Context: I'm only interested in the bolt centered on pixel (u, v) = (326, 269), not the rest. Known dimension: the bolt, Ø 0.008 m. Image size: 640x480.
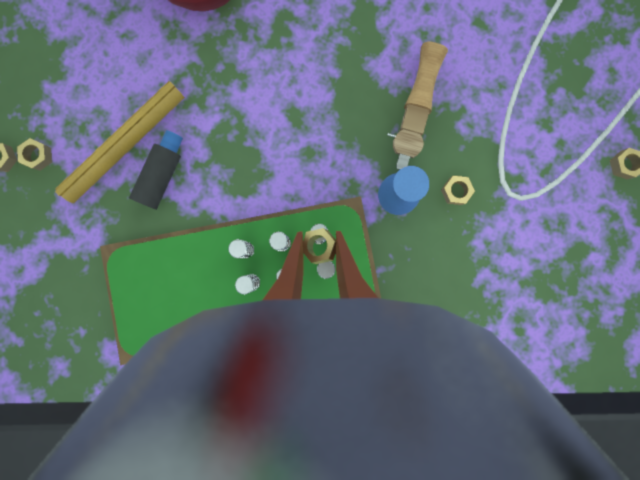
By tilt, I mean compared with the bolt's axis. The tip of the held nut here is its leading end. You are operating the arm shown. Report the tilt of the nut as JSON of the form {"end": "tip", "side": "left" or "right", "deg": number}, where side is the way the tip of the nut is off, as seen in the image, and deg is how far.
{"end": "tip", "side": "right", "deg": 19}
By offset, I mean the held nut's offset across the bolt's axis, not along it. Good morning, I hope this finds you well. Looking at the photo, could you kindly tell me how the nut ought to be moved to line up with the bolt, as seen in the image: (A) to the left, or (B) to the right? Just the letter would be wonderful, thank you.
B
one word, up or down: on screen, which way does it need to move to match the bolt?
down
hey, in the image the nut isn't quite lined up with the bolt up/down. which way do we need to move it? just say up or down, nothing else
down
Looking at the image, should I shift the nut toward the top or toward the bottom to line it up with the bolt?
Shift it toward the bottom of the image.
